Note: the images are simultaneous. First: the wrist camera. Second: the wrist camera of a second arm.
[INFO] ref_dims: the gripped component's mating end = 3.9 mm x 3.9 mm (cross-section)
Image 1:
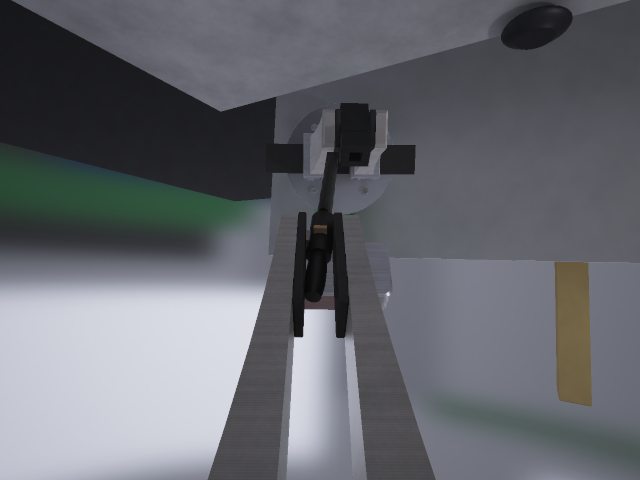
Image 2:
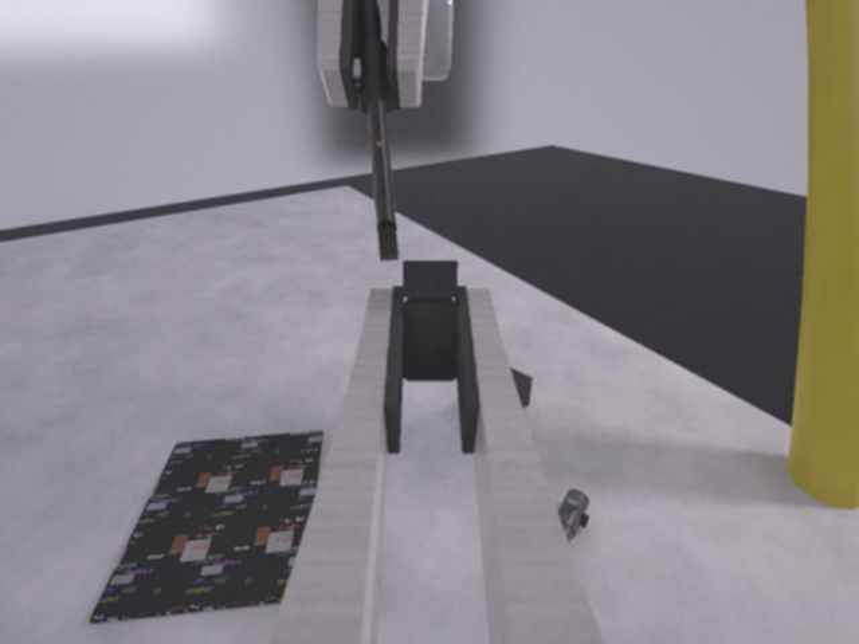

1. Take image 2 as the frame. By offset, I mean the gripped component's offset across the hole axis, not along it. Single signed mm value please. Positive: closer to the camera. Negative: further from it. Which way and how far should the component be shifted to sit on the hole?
1.3

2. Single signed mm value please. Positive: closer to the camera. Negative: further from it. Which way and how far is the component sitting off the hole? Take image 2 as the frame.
-1.3

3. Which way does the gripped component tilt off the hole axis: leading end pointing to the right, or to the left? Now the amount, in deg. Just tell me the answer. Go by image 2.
5° right

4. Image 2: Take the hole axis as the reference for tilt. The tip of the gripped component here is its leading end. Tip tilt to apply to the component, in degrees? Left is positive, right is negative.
+5°

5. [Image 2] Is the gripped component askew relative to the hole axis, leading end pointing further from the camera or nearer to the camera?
nearer

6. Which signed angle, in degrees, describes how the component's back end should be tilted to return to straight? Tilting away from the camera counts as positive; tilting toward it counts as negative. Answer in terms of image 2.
-15°

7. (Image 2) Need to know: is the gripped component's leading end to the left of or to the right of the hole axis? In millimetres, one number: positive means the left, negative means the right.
8.3

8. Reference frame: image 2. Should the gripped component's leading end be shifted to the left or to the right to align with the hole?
right

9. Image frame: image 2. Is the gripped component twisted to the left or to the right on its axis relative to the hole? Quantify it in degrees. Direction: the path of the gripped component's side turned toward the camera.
Can't tell exactly from this view: probably between 18° left and 13° right. A closer look or another angle would help.

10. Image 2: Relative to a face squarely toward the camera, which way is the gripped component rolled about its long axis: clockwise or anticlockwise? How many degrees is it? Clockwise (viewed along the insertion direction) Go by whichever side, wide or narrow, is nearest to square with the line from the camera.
Unclear from this view: probably between 11° clockwise and 22° anticlockwise. A closer look or another angle would help.

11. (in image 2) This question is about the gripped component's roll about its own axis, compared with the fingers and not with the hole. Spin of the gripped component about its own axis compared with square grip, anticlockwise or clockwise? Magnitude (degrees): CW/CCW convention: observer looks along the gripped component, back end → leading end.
Can't tell exactly from this view: somewhere between 11° clockwise and 21° anticlockwise. I'd look again from closer, or from another side.
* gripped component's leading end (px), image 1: [332, 156]
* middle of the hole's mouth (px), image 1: [355, 157]
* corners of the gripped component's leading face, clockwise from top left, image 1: [327, 151], [338, 151], [338, 161], [327, 160]
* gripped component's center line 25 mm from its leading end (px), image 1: [326, 199]
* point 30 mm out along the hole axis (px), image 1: [358, 226]
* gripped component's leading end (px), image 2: [389, 258]
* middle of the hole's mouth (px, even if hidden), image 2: [429, 261]
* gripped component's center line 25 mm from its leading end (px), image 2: [380, 146]
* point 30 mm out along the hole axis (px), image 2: [429, 109]
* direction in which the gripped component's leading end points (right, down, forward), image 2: [0.09, 0.98, -0.17]
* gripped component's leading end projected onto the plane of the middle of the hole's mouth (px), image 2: [389, 261]
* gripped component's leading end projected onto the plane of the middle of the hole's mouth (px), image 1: [332, 154]

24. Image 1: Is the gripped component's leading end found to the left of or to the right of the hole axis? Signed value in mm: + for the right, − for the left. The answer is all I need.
-8.2

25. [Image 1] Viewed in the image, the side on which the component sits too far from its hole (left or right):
Left
